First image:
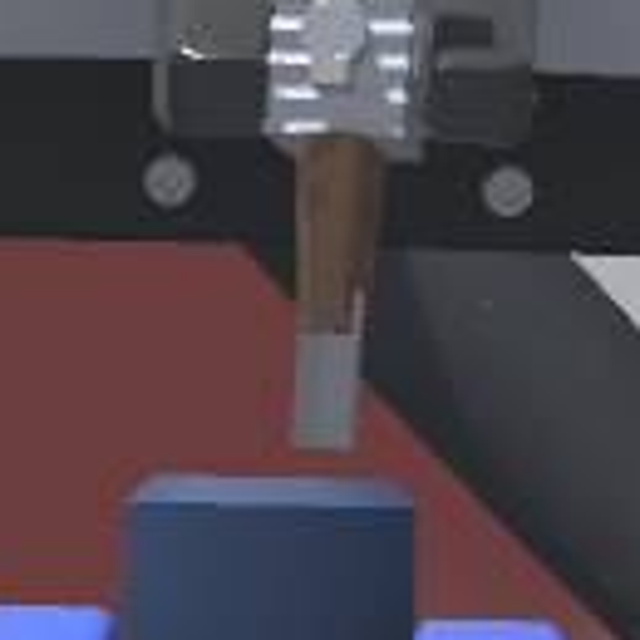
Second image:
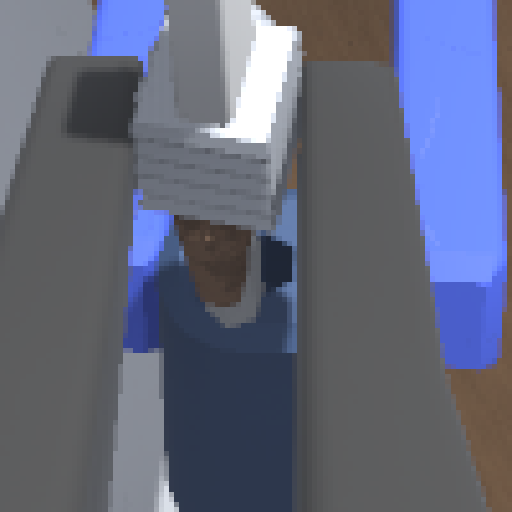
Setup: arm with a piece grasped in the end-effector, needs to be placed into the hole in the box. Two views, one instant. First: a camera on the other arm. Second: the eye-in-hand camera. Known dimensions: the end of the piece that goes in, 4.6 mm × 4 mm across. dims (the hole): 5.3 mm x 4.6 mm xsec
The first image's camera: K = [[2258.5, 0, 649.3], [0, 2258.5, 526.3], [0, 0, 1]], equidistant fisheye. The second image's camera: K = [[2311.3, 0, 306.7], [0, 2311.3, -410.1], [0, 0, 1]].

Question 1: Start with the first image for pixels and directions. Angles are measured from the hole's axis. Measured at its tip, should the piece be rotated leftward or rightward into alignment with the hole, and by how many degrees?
Rightward, 2.3°

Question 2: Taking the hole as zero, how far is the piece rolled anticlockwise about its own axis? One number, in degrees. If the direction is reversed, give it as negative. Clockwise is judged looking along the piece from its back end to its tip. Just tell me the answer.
-11.3

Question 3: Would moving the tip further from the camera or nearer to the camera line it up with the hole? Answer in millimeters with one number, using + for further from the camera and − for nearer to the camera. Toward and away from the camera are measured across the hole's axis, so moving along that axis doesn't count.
-4

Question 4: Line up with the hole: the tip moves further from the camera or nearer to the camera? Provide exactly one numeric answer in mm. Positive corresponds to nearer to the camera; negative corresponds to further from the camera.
4
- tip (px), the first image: (322,448)
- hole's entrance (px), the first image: (289,479)
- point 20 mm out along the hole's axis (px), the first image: (299,178)
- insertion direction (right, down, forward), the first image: [-0.02, 1.00, 0.00]
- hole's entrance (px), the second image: (263,262)
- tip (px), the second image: (234,301)
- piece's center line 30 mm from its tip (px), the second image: (217,85)
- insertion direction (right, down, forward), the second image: [-0.02, 0.70, 0.71]
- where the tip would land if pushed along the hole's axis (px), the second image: (234,315)
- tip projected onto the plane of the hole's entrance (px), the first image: (321,480)
